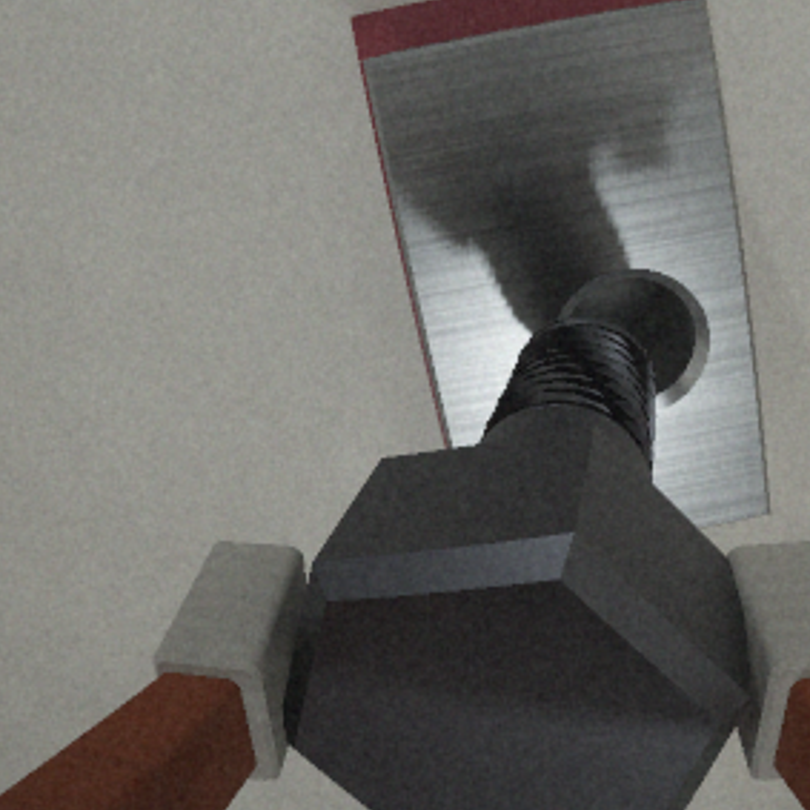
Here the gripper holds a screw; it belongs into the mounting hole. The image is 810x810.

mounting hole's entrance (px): [631, 345]
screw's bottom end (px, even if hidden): [584, 382]
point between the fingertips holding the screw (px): [515, 609]
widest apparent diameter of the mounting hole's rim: 134 px
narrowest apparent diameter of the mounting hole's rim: 124 px
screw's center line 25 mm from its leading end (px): [565, 464]
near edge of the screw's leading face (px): [568, 321]
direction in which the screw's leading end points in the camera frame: [0.16, -0.20, 0.97]
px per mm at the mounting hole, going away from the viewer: 5.9
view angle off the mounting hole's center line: 21.5°
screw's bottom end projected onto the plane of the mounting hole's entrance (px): [576, 335]
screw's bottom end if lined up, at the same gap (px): [648, 393]
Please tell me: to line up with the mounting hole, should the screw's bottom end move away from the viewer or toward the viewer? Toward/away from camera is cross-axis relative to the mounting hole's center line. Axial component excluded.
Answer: away
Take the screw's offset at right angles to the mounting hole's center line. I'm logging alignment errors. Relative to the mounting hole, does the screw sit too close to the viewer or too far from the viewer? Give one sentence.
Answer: It sits too close to the viewer.
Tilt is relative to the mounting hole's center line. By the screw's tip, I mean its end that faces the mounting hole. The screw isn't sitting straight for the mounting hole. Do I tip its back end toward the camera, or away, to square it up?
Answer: Away
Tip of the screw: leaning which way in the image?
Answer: Right
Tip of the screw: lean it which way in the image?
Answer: Left
